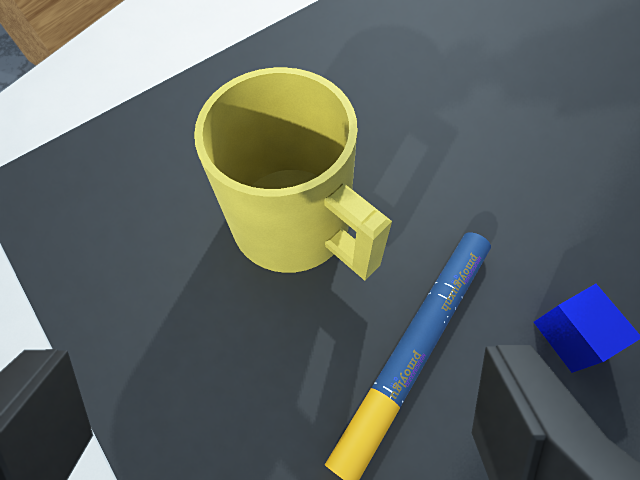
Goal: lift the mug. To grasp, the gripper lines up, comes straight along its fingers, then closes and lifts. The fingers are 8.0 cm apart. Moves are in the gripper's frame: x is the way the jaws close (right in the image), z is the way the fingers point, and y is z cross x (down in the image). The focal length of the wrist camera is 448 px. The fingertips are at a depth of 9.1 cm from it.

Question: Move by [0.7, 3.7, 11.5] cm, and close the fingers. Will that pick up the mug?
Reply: No

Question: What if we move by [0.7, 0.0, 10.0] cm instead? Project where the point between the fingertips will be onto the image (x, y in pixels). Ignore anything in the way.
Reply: [319, 214]

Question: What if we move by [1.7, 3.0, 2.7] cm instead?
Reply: [354, 406]

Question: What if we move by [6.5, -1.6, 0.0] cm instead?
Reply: [622, 324]

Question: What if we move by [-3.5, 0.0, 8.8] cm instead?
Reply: [207, 227]
